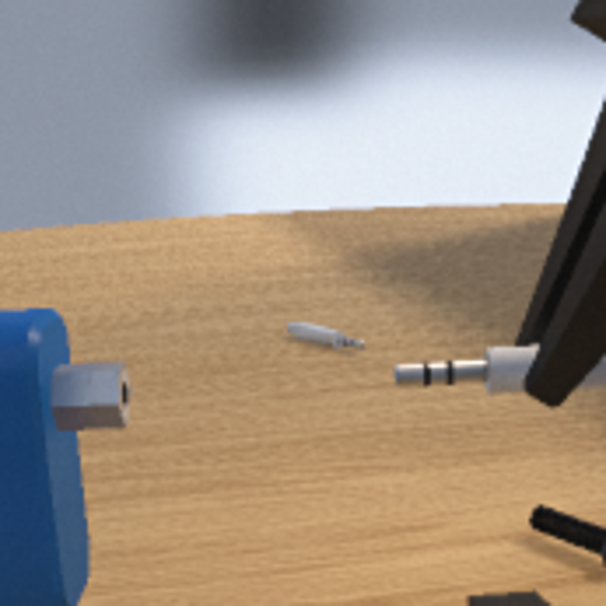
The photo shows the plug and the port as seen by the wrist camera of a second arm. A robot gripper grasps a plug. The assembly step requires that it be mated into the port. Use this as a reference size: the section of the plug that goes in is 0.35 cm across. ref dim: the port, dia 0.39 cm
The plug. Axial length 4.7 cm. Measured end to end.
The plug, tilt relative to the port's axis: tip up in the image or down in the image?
down
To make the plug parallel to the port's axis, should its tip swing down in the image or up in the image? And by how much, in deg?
up, 2°
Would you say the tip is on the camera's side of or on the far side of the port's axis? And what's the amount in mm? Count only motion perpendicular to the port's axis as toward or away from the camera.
Hard to tell from this view: somewhere between 1 mm to the far side and 13 mm to the far side. I'd look again from closer, or from another side.
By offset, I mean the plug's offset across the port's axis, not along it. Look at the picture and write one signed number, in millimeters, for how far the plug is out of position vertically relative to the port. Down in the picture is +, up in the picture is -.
-1 mm
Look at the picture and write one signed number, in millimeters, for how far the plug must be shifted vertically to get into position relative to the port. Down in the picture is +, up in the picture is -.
+1 mm
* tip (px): [394, 376]
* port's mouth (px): [124, 394]
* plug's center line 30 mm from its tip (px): [590, 365]
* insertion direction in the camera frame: [-1.00, 0.03, -0.04]
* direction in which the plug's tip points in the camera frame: [-1.00, 0.06, -0.04]
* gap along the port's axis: 39 mm
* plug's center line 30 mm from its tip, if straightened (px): [591, 371]
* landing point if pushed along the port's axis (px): [133, 384]
